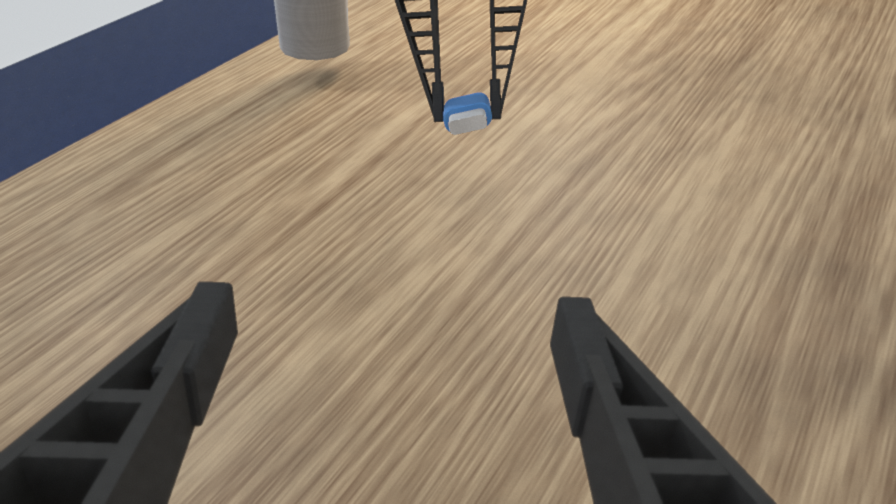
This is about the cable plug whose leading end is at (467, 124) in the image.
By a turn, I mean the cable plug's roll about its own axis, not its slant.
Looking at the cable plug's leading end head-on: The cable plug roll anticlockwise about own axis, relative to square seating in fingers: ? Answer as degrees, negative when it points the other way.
+9

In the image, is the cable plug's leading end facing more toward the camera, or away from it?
toward

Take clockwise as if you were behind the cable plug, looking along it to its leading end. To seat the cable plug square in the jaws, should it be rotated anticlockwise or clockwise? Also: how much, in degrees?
9° anticlockwise
